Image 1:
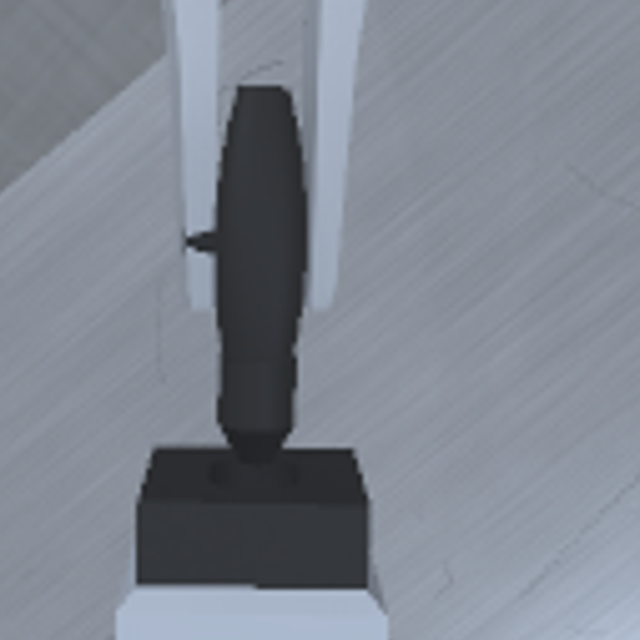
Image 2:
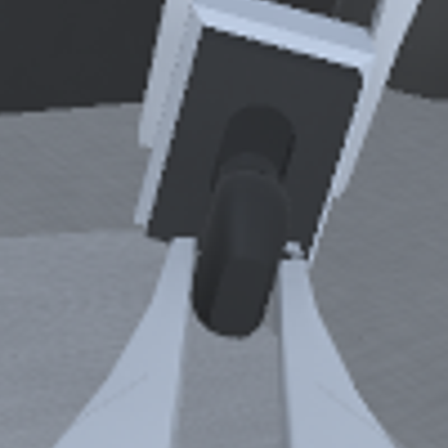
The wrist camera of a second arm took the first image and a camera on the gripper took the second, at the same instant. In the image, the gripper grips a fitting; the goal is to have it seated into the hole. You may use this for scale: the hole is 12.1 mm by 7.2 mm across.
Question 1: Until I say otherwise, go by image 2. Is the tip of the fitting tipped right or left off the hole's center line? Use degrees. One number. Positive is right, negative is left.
0
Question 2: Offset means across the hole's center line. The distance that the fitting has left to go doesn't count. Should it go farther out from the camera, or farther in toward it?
Farther in toward the camera, 3.5 mm.
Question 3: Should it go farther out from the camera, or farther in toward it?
Farther in toward the camera, 3.5 mm.
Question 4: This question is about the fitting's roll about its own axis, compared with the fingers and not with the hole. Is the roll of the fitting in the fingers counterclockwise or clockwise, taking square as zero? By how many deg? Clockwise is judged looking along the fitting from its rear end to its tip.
Clockwise, 13 degrees
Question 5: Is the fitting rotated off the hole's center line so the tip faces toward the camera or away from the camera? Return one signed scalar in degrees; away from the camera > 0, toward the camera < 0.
0
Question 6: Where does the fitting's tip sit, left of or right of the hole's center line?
Left
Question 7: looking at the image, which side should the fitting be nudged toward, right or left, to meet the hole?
right
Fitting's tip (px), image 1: (255, 458)
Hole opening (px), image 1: (254, 473)
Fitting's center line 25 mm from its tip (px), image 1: (262, 136)
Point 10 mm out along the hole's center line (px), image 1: (257, 345)
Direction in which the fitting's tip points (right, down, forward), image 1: [-0.03, 0.96, 0.27]
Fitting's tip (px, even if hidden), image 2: (242, 195)
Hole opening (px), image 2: (252, 161)
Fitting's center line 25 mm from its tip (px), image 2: (239, 282)
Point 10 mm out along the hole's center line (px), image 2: (252, 190)
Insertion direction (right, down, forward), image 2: [0.02, -0.32, 0.95]
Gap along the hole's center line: 0.5 mm
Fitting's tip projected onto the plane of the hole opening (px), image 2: (242, 193)
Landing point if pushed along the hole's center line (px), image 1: (255, 464)
